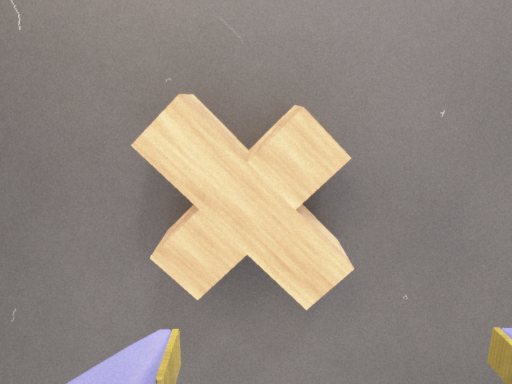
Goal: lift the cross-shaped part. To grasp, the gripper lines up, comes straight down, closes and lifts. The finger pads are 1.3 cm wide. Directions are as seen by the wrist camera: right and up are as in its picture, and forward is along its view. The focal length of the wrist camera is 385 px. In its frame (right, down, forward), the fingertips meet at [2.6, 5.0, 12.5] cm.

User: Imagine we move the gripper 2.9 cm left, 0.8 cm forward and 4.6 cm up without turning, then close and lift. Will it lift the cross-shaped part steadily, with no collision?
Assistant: Yes.

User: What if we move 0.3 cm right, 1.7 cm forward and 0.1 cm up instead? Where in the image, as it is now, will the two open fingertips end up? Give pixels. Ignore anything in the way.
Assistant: [197, 324] and [469, 322]
